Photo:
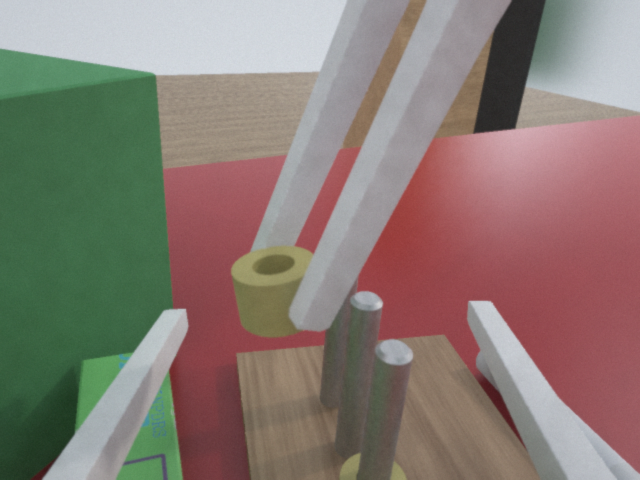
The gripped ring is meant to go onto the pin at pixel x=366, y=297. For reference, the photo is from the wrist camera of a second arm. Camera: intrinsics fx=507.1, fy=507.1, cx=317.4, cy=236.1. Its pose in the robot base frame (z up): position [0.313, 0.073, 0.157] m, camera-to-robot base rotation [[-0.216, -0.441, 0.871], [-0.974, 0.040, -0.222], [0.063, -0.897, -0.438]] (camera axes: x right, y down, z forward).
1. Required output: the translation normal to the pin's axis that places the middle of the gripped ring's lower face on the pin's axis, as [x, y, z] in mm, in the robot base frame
[12.3, -21.8, 0.0]
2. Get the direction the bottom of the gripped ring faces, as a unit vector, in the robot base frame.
[-0.06, -0.15, -0.99]
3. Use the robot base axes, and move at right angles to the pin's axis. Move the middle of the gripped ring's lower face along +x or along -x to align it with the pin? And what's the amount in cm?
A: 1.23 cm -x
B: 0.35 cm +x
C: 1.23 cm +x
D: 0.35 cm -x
C
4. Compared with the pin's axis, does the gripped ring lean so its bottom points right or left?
Right
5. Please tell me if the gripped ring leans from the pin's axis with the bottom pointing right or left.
Right
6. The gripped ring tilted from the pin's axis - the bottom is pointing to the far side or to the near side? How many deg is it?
1 deg to the near side
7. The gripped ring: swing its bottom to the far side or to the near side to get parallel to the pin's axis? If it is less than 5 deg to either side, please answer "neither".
neither
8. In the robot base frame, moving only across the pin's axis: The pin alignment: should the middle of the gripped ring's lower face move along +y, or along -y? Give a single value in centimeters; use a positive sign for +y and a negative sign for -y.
-2.18
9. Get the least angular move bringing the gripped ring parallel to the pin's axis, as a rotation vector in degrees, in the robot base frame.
[9, -3, 0]
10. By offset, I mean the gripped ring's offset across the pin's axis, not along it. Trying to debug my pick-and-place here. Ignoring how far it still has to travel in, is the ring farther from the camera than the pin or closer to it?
Closer
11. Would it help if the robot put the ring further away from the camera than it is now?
Yes
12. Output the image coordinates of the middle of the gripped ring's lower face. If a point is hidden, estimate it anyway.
x=281, y=314
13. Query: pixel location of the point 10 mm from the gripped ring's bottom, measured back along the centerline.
x=274, y=268
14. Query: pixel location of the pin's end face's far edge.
x=366, y=291
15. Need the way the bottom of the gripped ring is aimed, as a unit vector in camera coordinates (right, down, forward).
[0.10, 0.91, 0.41]
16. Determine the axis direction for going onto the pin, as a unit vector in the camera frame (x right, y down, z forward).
[-0.06, 0.90, 0.44]
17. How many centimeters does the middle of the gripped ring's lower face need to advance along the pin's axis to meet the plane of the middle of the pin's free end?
0.60 cm
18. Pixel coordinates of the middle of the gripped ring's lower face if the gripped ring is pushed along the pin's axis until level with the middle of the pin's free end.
x=280, y=339
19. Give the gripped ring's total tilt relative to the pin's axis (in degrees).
9
